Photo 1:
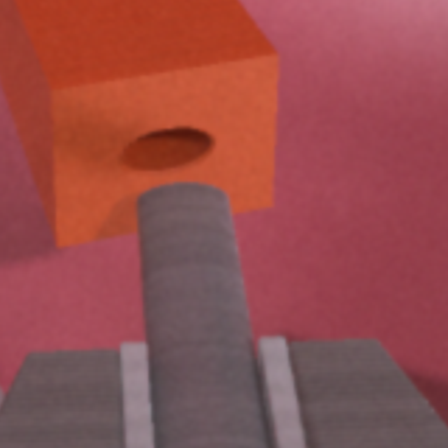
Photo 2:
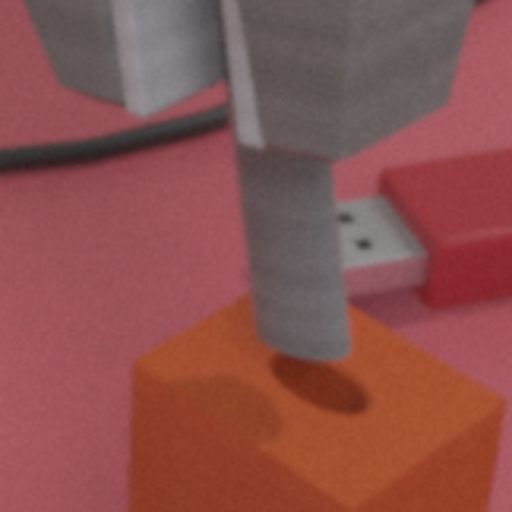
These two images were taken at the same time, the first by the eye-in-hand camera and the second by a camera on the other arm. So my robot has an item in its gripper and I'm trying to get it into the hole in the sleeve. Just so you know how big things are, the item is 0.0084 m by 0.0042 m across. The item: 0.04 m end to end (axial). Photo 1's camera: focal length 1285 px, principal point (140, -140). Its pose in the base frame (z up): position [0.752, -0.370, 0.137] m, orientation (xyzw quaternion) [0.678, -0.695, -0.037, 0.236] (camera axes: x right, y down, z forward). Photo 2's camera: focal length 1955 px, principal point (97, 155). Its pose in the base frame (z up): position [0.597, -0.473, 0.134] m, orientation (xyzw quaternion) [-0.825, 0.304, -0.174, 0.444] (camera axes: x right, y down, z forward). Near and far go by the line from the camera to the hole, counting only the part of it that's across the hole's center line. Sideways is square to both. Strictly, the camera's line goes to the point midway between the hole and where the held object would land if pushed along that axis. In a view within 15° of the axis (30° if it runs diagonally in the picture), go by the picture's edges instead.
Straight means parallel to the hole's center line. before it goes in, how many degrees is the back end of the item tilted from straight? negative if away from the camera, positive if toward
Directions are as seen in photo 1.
+5°
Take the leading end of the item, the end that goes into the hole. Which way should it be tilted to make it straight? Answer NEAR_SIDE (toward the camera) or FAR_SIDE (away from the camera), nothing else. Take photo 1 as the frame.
NEAR_SIDE
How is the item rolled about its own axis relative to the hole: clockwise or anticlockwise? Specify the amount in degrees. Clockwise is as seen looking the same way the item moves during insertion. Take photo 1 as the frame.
0 deg
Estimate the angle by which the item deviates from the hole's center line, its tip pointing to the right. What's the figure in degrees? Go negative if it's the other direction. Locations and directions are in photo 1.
12
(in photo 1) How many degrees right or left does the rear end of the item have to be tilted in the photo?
12° right.
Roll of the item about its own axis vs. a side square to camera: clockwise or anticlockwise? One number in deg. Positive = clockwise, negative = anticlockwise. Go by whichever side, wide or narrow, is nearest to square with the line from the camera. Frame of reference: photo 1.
6
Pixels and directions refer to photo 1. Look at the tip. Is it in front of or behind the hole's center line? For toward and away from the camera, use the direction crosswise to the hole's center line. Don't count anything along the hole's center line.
Behind
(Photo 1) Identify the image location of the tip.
(182, 201)
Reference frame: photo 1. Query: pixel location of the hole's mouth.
(167, 151)
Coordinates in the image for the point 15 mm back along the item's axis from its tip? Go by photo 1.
(197, 321)
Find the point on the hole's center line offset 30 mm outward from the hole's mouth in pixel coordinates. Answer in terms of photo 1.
(292, 393)
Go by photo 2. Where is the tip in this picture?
(302, 340)
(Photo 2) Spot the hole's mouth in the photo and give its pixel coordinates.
(317, 379)
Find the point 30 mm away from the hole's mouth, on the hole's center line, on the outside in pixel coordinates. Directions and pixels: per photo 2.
(354, 18)
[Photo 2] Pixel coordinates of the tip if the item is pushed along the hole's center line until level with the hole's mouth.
(298, 391)
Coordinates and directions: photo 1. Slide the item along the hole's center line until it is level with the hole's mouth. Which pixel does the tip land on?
(166, 170)
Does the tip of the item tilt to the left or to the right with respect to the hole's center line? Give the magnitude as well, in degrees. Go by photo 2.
Right, 10 deg
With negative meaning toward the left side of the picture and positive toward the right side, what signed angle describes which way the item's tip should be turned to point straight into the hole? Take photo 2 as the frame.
-10°
